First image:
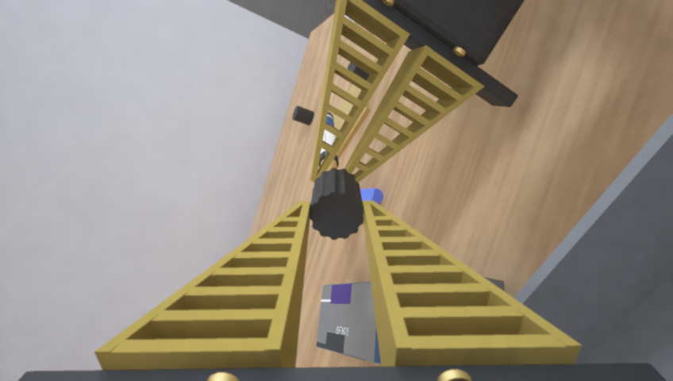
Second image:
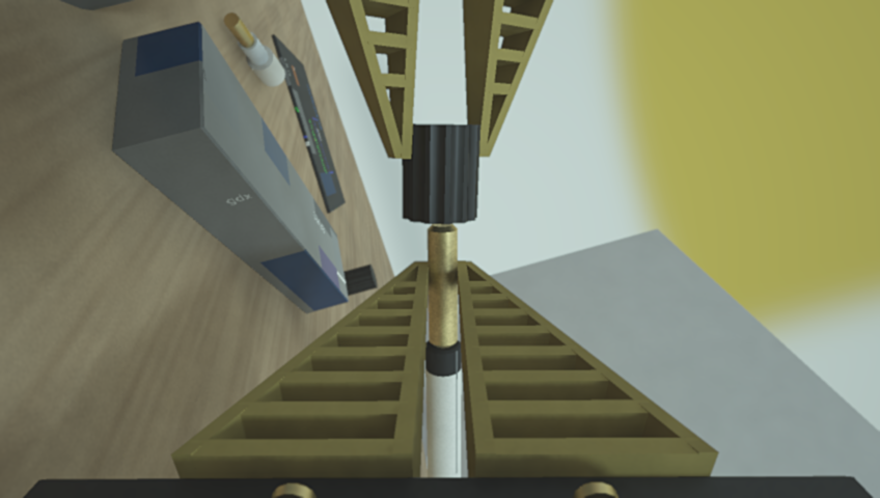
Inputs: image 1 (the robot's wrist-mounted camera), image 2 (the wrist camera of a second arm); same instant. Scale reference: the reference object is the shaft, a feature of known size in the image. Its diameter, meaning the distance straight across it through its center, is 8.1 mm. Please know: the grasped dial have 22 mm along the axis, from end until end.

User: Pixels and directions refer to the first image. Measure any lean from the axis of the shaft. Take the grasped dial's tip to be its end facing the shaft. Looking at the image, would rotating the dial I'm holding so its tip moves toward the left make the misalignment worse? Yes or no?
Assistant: No
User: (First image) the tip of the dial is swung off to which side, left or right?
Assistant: right
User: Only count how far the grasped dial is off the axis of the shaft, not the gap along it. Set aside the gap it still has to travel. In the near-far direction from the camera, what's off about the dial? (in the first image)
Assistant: It's too near the camera.
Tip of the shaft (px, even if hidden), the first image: (329, 193)
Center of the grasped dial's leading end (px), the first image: (336, 189)
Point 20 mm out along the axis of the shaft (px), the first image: (330, 217)
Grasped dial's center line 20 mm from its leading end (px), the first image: (336, 213)
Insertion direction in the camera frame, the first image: [-0.04, -0.42, 0.91]
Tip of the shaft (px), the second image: (442, 224)
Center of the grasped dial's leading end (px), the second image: (439, 217)
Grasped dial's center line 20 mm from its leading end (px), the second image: (440, 134)
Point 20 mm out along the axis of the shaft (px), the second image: (441, 145)
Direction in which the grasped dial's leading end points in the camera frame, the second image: [-0.02, 0.97, 0.26]
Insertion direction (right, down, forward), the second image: [0.01, 0.96, 0.28]
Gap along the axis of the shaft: 3 mm
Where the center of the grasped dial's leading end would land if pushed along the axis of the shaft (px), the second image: (439, 227)
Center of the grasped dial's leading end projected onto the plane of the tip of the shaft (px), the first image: (336, 186)
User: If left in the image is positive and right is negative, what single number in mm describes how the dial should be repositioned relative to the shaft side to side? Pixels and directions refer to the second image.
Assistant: -1 mm
